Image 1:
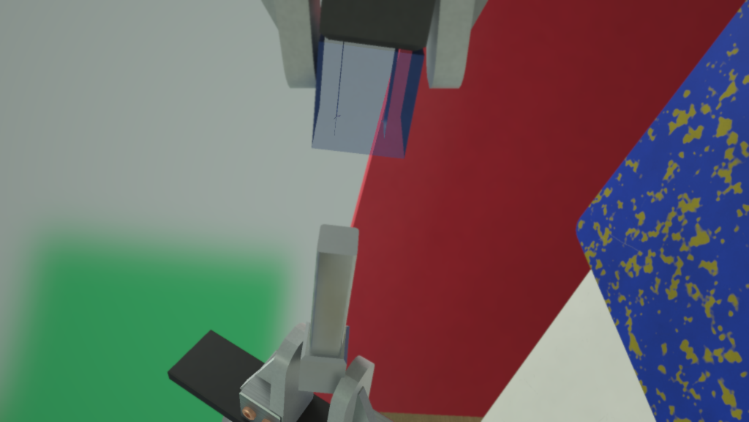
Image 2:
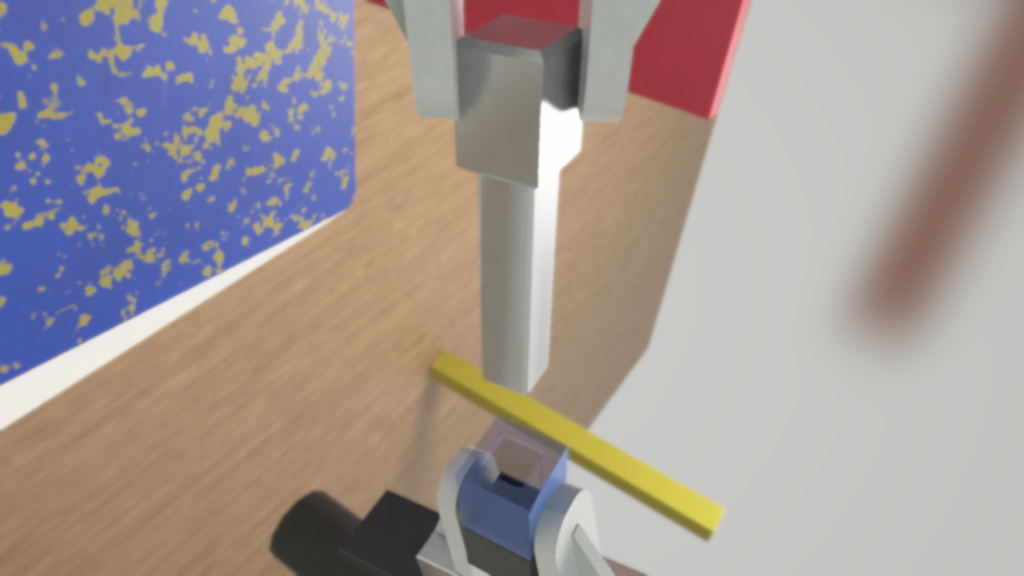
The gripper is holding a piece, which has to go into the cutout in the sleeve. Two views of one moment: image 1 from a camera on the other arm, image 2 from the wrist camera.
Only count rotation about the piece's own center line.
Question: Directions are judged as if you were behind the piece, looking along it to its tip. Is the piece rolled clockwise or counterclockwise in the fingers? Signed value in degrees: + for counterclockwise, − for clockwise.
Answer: -28
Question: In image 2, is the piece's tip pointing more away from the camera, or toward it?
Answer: Away
